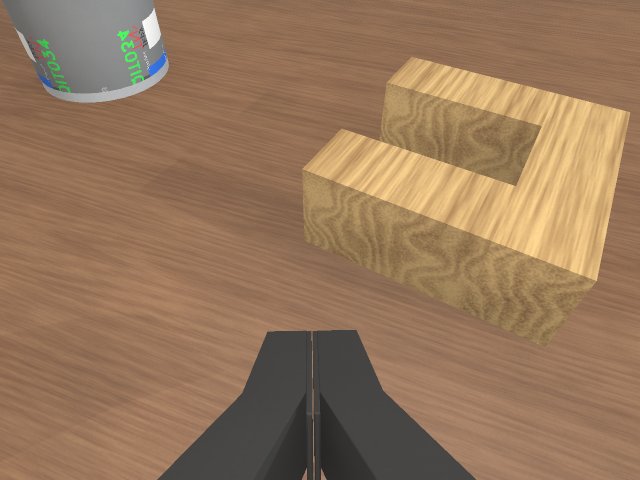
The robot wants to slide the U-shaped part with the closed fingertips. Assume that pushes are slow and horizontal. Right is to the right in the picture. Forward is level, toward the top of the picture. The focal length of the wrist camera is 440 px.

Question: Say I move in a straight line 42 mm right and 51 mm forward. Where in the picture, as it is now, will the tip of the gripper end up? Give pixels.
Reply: [448, 208]

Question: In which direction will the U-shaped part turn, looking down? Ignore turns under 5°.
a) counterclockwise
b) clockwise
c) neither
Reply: c
